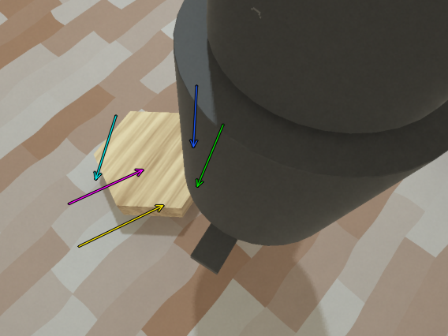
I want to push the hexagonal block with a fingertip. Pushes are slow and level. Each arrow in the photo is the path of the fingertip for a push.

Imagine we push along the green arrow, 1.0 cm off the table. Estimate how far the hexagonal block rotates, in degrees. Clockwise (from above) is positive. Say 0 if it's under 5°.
31
